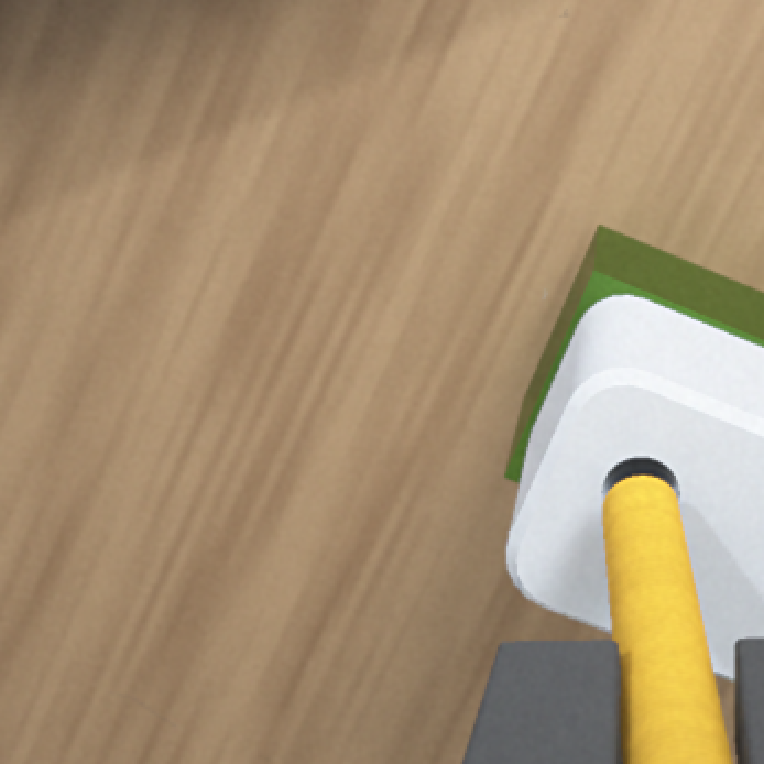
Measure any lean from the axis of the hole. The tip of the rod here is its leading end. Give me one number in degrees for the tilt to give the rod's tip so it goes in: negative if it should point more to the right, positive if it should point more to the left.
-4°
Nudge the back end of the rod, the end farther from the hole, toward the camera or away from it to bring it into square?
Toward the camera
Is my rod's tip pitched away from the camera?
No.
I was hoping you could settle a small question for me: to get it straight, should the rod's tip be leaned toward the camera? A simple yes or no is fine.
No
